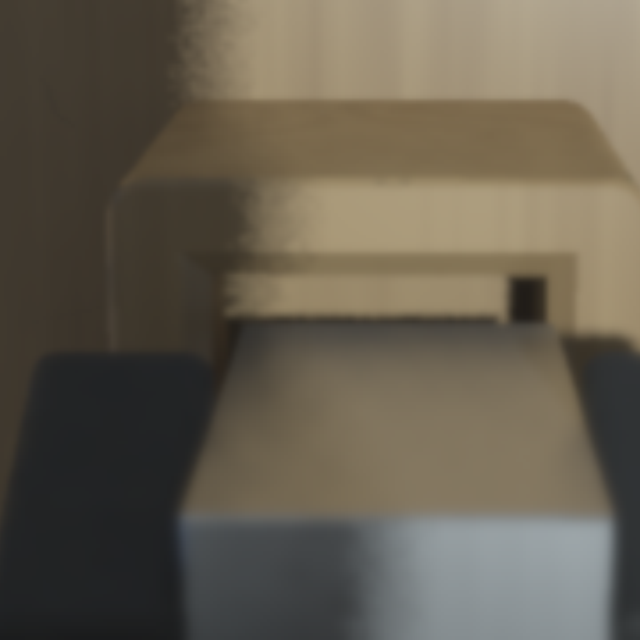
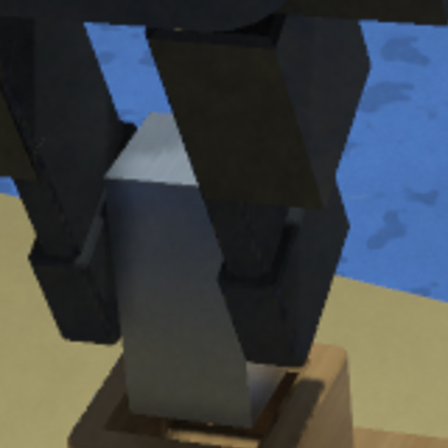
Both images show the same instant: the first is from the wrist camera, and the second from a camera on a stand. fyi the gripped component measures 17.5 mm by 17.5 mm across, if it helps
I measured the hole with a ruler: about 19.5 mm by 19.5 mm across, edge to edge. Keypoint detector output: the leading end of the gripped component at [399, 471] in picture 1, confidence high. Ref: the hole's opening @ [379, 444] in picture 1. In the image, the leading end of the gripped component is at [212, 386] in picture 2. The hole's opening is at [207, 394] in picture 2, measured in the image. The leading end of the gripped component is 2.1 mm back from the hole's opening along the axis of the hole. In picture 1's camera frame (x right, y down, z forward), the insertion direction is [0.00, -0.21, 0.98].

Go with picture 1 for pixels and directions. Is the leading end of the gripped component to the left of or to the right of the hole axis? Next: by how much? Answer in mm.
1.2 mm right

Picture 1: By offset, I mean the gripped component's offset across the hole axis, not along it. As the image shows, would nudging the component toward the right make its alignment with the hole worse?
Yes

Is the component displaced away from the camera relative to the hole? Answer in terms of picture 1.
Yes

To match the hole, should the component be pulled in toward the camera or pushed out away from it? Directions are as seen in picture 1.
Pulled in
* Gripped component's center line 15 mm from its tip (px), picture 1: [398, 552]
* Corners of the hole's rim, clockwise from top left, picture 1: [208, 280], [549, 280], [544, 604], [214, 604]
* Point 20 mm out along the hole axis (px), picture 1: [375, 553]
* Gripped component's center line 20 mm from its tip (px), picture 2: [200, 262]
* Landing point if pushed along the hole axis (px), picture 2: [213, 399]
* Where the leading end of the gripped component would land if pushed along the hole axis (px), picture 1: [399, 461]

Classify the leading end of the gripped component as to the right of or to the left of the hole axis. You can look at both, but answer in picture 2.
Right

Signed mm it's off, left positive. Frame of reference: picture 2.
-0.7 mm
